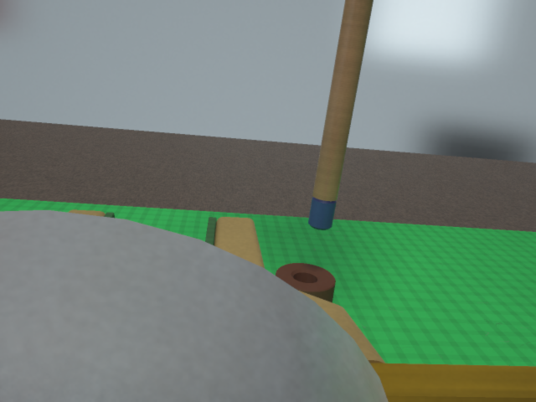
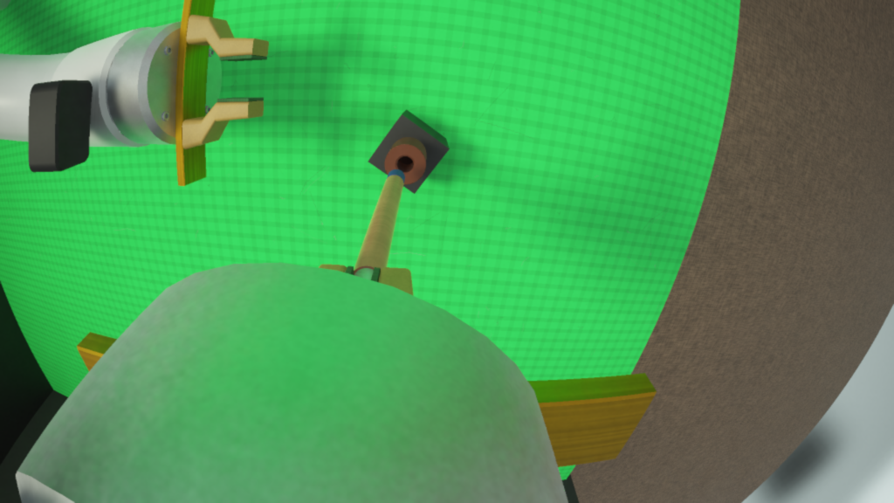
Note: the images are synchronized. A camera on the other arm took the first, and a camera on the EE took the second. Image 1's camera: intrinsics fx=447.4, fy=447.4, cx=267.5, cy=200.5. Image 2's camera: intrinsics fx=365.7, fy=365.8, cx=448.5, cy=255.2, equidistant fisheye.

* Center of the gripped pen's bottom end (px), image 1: (319, 226)
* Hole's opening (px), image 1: (305, 275)
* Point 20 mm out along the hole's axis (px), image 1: (311, 231)
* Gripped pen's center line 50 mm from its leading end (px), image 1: (342, 98)
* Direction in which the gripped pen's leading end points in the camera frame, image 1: [-0.13, 0.95, 0.30]
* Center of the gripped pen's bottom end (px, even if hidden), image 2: (396, 177)
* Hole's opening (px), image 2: (405, 164)
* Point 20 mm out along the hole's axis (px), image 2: (402, 172)
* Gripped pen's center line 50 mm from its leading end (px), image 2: (386, 210)
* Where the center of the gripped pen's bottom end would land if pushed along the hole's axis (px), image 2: (399, 167)
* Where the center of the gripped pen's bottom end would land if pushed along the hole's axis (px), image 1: (311, 279)
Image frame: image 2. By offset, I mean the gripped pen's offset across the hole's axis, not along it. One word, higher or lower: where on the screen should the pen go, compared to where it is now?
higher
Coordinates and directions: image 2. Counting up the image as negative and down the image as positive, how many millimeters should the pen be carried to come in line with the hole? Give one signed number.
-1.7 mm
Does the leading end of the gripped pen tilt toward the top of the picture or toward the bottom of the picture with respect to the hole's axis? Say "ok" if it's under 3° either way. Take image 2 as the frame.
ok
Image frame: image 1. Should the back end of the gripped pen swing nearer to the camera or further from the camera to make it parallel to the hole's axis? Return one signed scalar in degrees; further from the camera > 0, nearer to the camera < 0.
-1
